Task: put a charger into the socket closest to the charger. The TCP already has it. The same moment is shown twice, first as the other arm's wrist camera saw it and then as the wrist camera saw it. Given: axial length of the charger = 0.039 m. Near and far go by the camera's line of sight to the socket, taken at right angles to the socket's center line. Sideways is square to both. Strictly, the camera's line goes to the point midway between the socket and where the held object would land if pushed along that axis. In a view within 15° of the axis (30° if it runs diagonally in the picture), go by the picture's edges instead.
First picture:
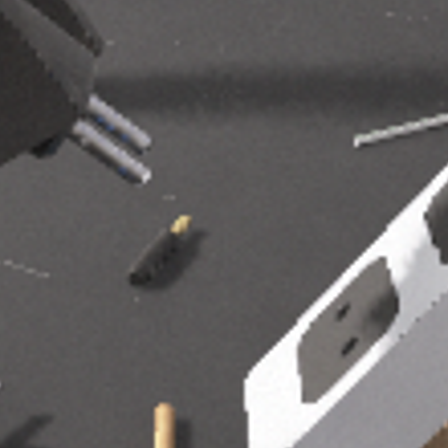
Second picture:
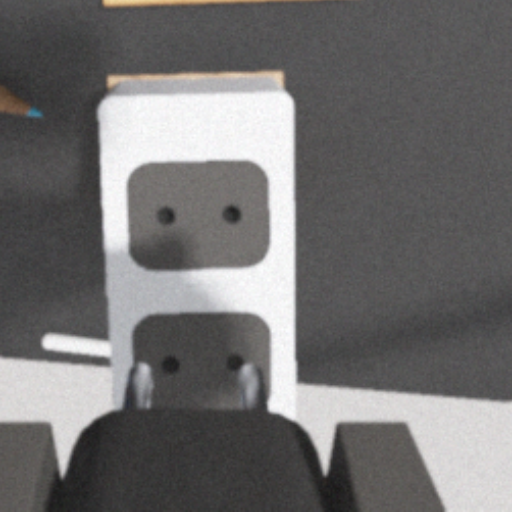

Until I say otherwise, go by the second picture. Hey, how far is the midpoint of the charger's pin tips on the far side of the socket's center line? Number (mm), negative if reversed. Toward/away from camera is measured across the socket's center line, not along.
-0.3
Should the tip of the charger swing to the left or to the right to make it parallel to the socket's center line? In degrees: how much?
1° left
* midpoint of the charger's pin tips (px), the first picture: (146, 164)
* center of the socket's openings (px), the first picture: (345, 328)
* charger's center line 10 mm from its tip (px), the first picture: (102, 132)
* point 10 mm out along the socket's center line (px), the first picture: (312, 301)
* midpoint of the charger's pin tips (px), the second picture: (195, 374)
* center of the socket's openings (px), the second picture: (198, 215)
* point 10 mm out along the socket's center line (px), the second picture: (198, 234)
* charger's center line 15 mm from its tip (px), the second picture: (194, 453)
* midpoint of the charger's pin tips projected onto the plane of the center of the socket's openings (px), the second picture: (194, 214)
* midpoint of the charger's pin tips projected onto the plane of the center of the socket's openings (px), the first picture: (344, 331)
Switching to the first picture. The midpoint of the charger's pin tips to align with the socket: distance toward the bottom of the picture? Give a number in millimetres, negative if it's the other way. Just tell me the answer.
-0.6
